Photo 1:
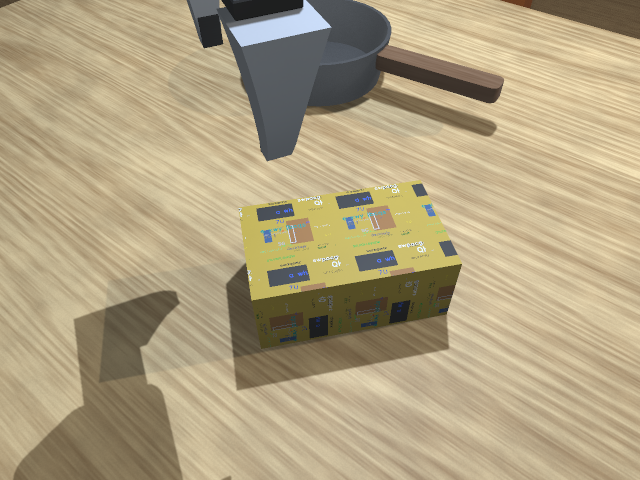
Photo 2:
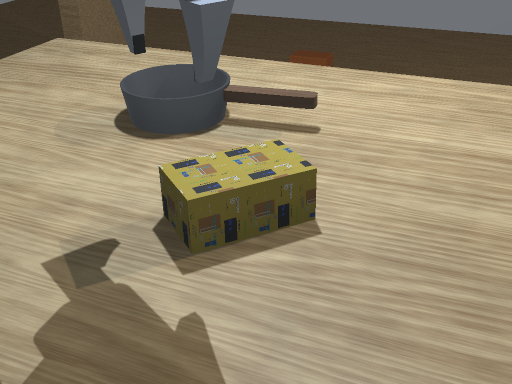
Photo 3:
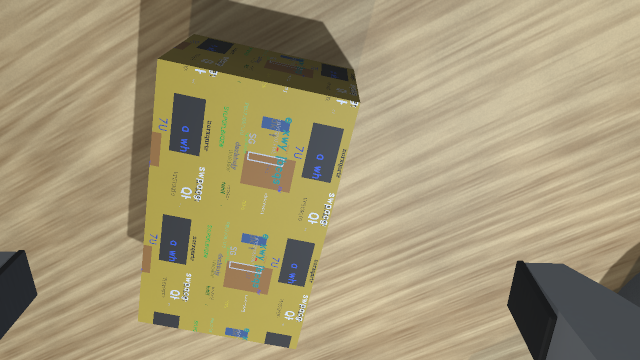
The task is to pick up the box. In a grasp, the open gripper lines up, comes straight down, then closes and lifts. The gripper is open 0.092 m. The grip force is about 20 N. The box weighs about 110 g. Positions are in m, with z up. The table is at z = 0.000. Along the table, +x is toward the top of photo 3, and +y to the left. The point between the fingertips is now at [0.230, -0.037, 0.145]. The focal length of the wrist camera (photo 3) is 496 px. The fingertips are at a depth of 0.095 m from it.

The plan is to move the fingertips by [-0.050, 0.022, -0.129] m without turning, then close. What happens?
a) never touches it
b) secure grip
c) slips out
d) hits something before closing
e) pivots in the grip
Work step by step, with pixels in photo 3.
Open fingertips: [160, 194] and [355, 198]
Their height above the table: 0.016 m
Way in: clear.
The fingers overlap it by 0.035 m from their tips.
Width at the pads: 0.074 m
Once gripped, the pads press on it about 10° from head-on.
Weight: about 110 g
Center of mass: [246, 195], 0.006 m horizontally from the middle of where it's gripped
The pads can hold that.
Answer: b

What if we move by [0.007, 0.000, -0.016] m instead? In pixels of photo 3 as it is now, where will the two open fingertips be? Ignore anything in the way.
[63, 202] and [492, 210]

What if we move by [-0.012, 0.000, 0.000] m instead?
[47, 322] and [501, 332]
